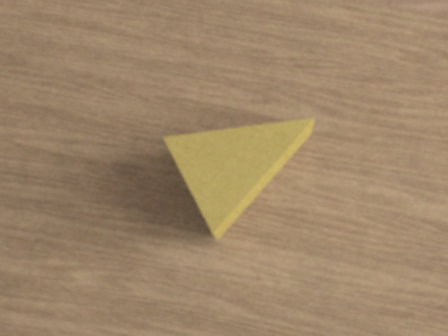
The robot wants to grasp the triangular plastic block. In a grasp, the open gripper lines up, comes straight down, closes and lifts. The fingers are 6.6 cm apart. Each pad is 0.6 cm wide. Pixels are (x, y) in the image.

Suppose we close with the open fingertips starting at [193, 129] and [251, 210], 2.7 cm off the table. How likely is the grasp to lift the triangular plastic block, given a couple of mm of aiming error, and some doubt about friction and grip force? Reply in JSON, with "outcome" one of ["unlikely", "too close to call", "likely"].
{"outcome": "likely"}
